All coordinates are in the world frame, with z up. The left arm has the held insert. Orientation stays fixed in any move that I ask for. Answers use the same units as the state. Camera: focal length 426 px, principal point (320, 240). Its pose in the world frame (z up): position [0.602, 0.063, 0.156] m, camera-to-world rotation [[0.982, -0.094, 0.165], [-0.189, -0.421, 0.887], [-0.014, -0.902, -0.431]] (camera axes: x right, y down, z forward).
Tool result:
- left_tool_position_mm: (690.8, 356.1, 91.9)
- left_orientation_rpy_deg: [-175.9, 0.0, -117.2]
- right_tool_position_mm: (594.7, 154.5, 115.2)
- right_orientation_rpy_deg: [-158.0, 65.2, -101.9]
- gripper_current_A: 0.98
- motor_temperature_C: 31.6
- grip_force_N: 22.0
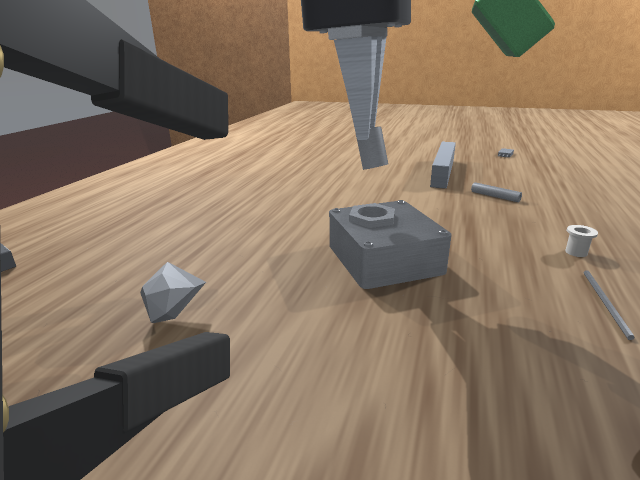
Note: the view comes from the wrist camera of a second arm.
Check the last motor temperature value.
31.6 C

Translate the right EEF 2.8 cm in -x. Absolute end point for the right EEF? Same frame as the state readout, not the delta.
(566.7, 154.5, 115.2)
